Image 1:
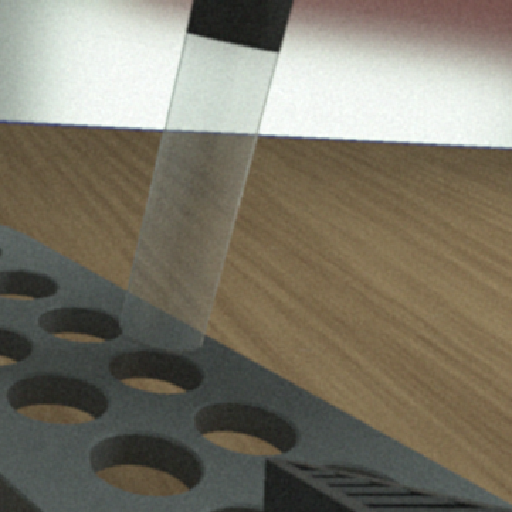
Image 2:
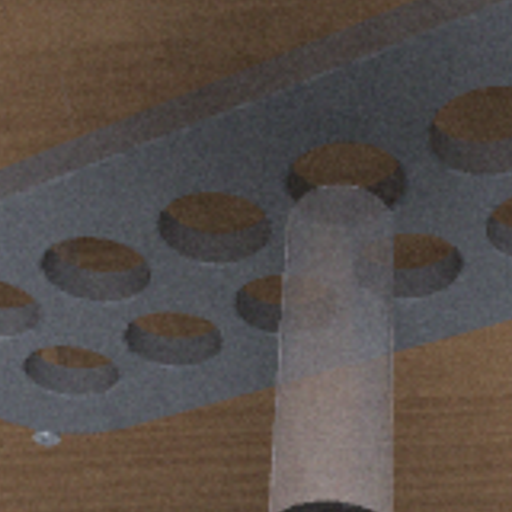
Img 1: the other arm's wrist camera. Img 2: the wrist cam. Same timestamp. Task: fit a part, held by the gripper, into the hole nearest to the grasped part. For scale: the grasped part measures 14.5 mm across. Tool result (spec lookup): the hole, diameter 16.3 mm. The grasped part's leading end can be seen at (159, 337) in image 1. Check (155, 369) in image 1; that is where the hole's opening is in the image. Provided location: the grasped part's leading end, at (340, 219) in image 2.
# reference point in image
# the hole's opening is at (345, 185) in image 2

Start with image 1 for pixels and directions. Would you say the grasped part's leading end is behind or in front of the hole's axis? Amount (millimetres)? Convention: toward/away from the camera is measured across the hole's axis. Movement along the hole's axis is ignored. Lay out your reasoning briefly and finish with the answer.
Image 1: tip at (159, 337), hole at (155, 369)
Image 2: tip at (340, 219), hole at (345, 185)
Let g be the gap along the axis, d the offset away from image 1's camera, and s the offset to the right in image 1
s ≈ -0.2 mm
In image 1 it looks 5.5 mm out along the axis: 0.9 g + 0.44 d = 5.5
In image 2 it looks -0.7 mm across the axis (right is positive): -0.94 d + 0.34 s = -0.7
Solving: g = 5.8 mm, d = 0.7 mm
So: Behind, 0.7 mm
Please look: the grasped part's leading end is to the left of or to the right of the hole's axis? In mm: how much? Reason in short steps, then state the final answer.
Tip at (159, 337), hole at (155, 369)
Gap along the axis ≈ 5.8 mm
Pushed straight in, it lands at (155, 367)
Its miss has a component of 1.1 px to the left
Scale that way ≈ 5.77 px/mm
Offset = 1.1 / 5.77 = 0.2 mm
So: Left, 0.2 mm
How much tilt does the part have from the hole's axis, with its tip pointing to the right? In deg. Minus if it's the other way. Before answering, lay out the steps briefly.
Tip at (159, 337)
50 mm back along its center line: (233, 37)
If it were straight, that would be at (208, 34)
The difference has a component of 25.3 px to the right
At about 6.71 px/mm, that's 25.3 / 6.71 = 3.8 mm
Its rear end leans asin(3.8 / 50) = 4° that way, so its tip points to the left
So: -4
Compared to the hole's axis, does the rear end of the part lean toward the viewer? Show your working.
Tip at (159, 337)
50 mm back along its center line: (233, 37)
If it were straight, that would be at (208, 34)
The difference has a component of 2.1 px away from the viewer
At about 0.68 px/mm, that's 2.1 / 0.68 = 3.1 mm
Its rear end leans asin(3.1 / 50) = 4° that way, so its tip points toward the viewer
So: No
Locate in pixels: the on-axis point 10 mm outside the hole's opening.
(164, 317)
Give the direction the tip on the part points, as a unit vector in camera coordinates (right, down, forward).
[-0.19, 0.91, 0.37]
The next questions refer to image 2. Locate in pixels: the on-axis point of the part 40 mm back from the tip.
(332, 466)
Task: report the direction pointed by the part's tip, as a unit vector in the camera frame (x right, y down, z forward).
[0.03, -0.87, 0.49]
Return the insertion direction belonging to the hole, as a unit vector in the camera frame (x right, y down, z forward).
[0.00, -0.91, 0.41]
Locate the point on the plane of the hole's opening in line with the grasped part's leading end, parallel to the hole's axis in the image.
(340, 185)
